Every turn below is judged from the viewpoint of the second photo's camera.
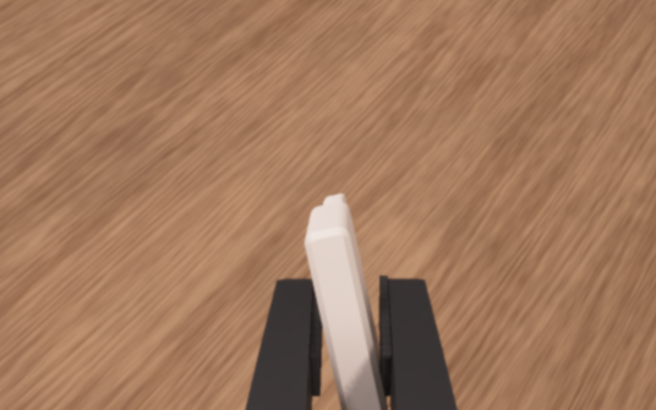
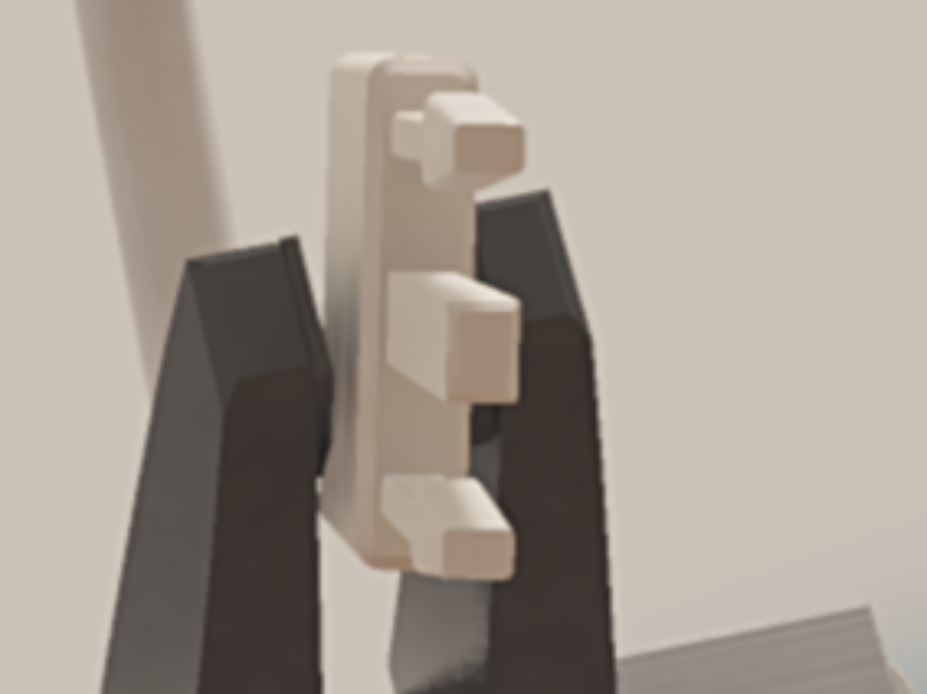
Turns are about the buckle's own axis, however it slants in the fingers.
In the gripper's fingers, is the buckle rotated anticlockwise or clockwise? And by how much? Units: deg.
12.0° clockwise
